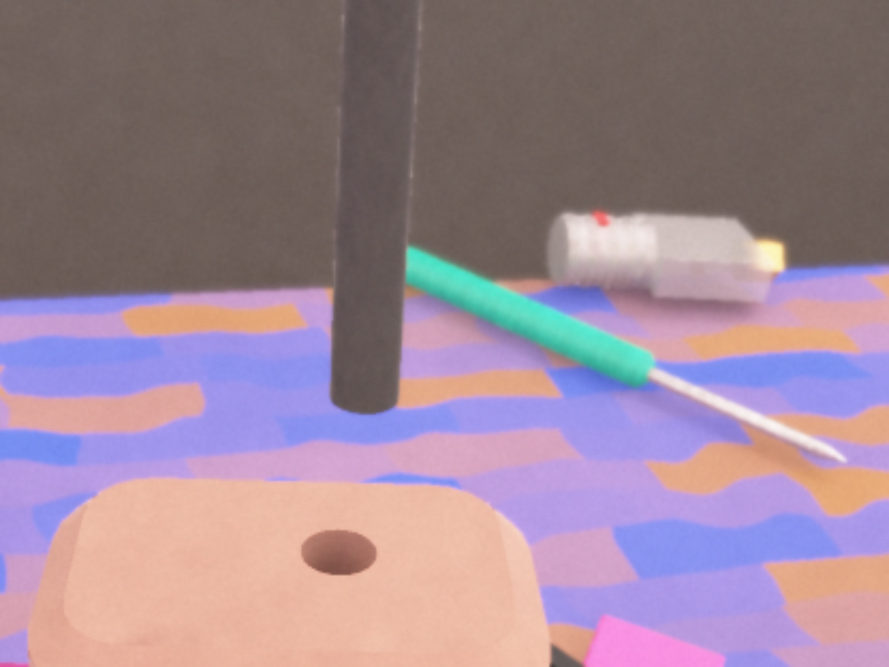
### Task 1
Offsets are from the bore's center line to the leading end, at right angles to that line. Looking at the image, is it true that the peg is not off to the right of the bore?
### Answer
No
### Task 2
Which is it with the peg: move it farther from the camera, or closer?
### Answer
Move it farther from the camera, 3 mm.
